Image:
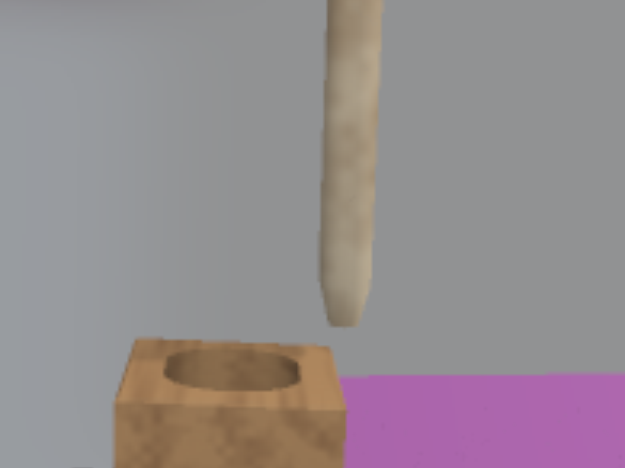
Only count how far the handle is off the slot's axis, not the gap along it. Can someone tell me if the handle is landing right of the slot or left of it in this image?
It's landing right of it.
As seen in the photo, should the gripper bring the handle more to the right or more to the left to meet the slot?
It should bring it more to the left.
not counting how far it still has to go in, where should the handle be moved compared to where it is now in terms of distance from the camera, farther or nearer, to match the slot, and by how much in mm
nearer, 9.8 mm
